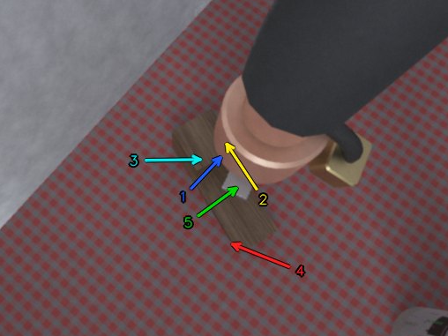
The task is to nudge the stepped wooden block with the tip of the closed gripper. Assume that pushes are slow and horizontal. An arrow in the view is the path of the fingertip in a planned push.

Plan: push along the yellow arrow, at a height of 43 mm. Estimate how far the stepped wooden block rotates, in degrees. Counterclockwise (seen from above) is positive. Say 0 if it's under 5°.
17
